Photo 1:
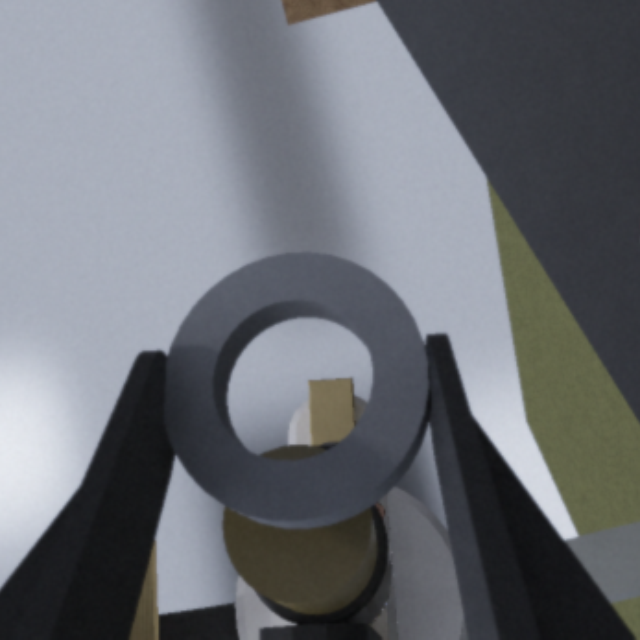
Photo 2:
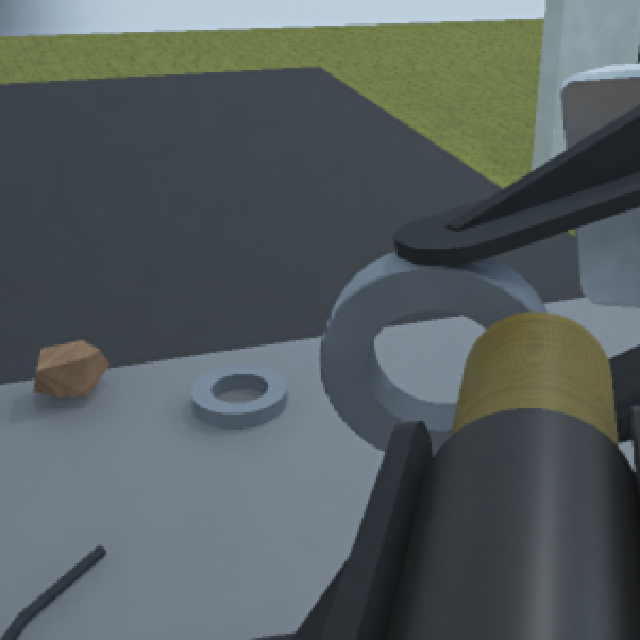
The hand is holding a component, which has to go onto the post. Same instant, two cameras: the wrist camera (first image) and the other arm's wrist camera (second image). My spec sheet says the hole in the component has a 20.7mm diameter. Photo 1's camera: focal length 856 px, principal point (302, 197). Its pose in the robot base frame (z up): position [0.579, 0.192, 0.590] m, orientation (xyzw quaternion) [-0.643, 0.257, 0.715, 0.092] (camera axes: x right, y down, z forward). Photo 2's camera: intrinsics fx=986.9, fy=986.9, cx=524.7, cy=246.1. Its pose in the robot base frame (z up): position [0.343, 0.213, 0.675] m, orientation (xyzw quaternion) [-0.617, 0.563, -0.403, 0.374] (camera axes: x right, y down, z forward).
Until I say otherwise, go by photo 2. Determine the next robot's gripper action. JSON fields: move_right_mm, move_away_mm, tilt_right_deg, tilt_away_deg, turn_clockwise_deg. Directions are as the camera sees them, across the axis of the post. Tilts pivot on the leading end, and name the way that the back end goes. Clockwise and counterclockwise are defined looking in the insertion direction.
{"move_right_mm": 14.1, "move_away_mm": -5.7, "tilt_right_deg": 1, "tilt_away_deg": 6, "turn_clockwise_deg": 0}
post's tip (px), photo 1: (296, 520)
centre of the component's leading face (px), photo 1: (302, 391)
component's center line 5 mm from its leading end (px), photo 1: (294, 380)
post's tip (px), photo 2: (537, 379)
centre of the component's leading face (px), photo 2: (437, 372)
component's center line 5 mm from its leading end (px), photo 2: (440, 353)
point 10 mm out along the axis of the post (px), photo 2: (539, 347)
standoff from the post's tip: 8.4 mm
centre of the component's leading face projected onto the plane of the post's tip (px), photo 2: (429, 400)
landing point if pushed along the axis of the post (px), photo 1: (308, 407)
